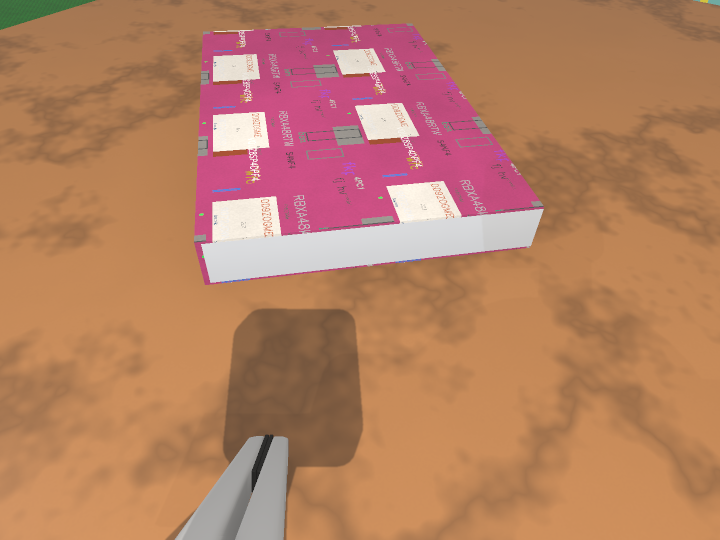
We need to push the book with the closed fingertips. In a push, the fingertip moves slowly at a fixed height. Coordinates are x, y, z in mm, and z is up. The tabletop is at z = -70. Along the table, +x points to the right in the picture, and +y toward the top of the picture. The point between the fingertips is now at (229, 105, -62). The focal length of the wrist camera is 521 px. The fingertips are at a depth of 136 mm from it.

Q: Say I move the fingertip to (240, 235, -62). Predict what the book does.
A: It slides along with almost no turn.
